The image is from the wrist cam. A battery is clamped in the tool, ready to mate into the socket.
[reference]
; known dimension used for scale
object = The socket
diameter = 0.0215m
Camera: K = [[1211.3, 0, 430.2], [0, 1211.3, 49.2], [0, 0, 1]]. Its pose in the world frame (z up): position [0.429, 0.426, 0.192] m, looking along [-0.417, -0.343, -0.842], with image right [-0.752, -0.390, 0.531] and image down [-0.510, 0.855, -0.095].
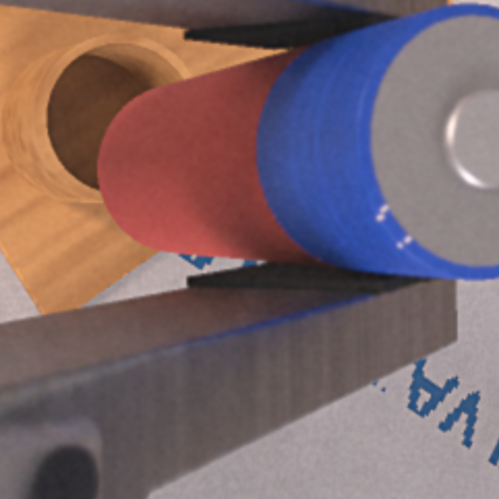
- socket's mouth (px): (122, 118)
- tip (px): (180, 167)
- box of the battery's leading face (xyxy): [96, 84, 258, 252]
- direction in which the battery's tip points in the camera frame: [-0.50, 0.11, 0.86]
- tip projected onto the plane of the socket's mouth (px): (121, 170)
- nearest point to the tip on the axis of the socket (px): (182, 109)
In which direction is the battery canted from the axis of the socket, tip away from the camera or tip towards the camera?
away
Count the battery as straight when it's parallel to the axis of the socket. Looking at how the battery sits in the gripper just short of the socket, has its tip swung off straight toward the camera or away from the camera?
Its tip has swung 2° away from the camera.
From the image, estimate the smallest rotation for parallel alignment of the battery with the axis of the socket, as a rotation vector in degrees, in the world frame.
[0, -2, 0]
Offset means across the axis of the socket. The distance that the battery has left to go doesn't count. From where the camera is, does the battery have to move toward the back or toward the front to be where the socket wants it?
back
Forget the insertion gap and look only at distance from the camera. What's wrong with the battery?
Too close to the camera.
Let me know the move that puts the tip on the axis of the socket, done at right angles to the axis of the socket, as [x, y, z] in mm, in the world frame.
[3.4, -6.5, 0.0]
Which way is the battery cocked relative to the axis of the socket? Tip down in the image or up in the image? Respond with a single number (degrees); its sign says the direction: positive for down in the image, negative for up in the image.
1
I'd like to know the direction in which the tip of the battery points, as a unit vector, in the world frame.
[-0.04, 0.00, -1.00]
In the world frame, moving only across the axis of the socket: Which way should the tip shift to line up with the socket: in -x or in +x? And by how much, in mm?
3.4 mm +x
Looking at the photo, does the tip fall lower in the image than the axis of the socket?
yes
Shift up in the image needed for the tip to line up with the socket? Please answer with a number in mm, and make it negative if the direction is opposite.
7.3
